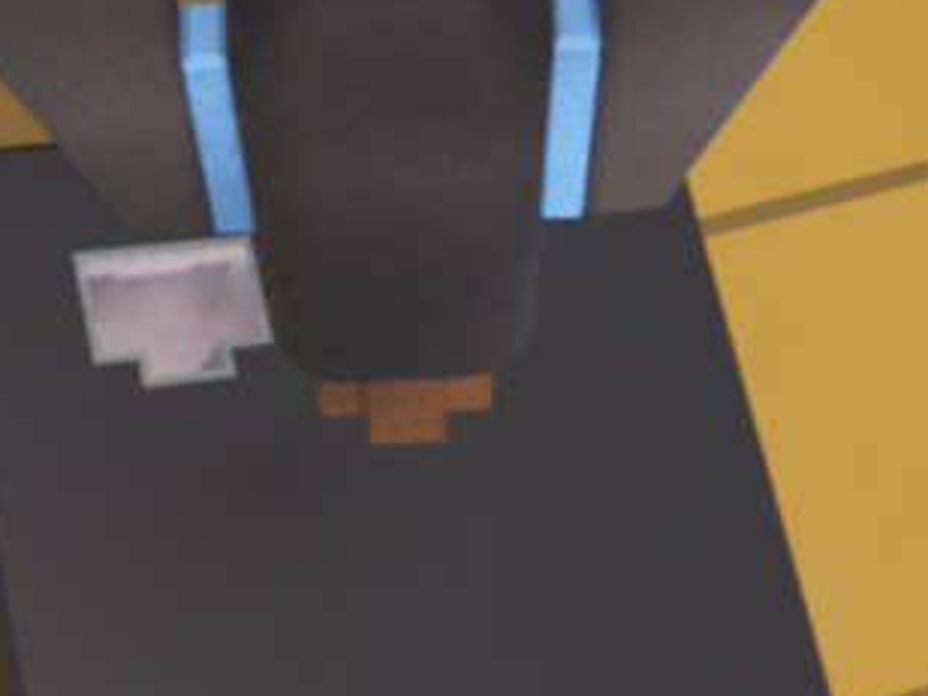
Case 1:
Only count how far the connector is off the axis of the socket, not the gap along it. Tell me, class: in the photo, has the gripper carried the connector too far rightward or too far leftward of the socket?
It has carried it too far rightward.
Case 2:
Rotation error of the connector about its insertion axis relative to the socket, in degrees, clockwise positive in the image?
+12
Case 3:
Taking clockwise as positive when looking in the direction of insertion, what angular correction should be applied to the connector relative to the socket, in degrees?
-12°
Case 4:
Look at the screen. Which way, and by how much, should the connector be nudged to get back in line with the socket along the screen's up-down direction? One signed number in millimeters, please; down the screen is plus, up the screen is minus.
-8 mm
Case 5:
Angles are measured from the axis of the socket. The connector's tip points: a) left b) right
b
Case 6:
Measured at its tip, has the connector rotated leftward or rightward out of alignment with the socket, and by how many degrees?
Rightward, 18°
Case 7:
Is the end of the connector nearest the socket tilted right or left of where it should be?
right
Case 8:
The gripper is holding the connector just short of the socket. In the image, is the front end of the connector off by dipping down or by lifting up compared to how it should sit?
down
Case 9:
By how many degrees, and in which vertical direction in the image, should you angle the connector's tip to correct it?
4° up
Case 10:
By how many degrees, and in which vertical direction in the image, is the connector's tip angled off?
4° down
